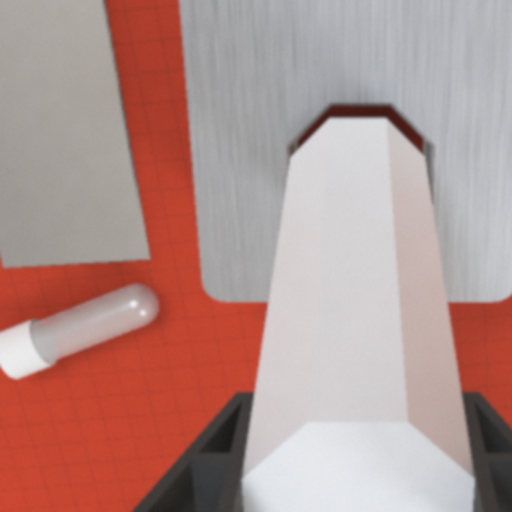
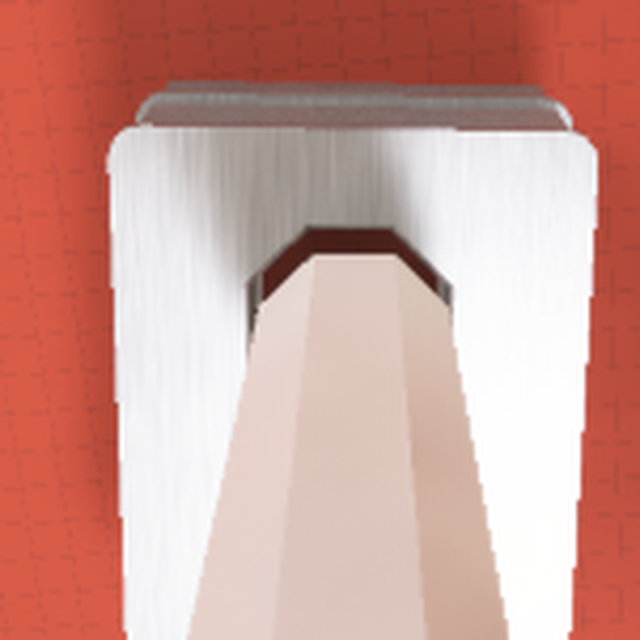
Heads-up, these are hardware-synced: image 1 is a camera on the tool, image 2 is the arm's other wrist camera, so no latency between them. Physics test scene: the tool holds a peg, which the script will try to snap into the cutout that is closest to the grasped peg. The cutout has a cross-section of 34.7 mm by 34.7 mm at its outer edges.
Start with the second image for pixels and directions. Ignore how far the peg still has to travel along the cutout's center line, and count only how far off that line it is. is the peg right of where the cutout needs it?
yes
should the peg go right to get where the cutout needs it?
no
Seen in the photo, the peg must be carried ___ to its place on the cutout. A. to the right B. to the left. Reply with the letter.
B
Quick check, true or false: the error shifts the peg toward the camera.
False
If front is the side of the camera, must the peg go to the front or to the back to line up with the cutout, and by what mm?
To the front, 0.7 mm.
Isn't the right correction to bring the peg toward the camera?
Yes
